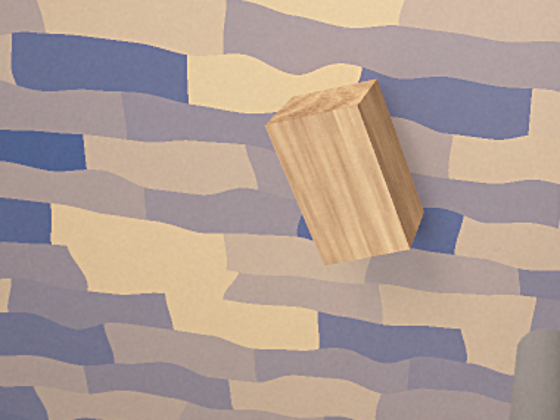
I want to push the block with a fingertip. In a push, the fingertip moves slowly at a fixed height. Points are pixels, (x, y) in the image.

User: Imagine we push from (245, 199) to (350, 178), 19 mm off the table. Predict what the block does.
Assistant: It slides along with almost no turn.
